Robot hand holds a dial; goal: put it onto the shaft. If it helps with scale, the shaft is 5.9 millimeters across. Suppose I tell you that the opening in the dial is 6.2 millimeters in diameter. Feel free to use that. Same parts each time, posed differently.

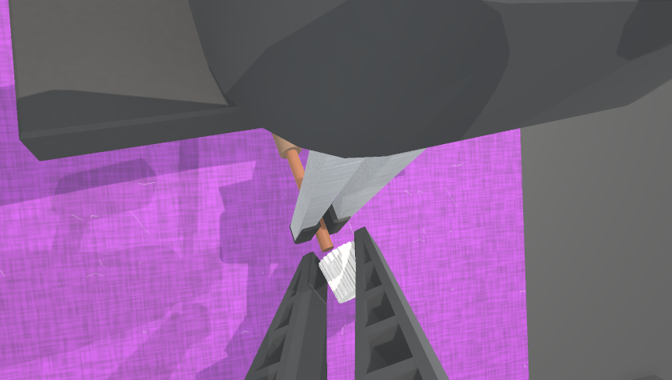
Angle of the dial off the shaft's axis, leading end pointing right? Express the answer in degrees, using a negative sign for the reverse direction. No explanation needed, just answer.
-9
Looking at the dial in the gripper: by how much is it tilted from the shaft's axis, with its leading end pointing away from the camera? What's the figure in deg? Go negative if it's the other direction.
3
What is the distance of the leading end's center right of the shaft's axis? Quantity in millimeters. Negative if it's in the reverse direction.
4.0
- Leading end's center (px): [339, 253]
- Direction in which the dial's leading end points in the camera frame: [-0.49, -0.77, 0.40]

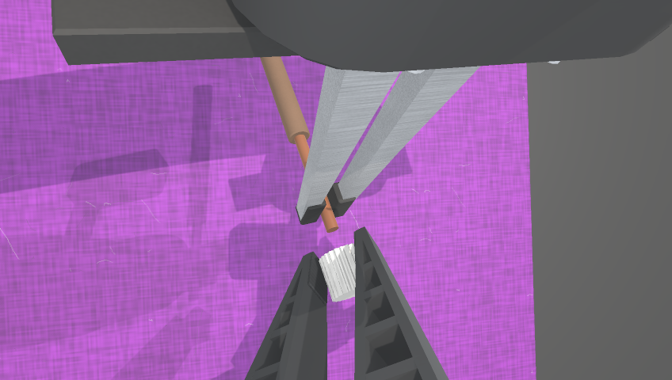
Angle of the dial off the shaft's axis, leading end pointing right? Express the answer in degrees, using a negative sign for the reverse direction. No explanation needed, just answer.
0
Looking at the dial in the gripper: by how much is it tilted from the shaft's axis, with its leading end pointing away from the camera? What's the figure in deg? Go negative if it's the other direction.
0
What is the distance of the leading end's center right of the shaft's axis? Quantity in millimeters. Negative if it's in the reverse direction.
0.0
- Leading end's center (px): [341, 252]
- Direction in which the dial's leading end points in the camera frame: [-0.33, -0.85, 0.41]

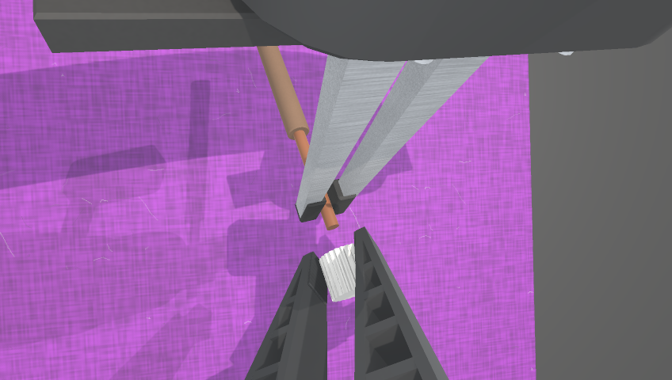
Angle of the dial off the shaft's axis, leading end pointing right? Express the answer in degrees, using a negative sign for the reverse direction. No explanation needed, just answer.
0
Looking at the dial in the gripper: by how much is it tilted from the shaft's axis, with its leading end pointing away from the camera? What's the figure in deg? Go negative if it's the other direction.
1
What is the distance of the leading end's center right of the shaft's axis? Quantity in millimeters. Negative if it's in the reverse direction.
-0.4
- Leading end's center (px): [341, 252]
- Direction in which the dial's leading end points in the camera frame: [-0.33, -0.85, 0.41]
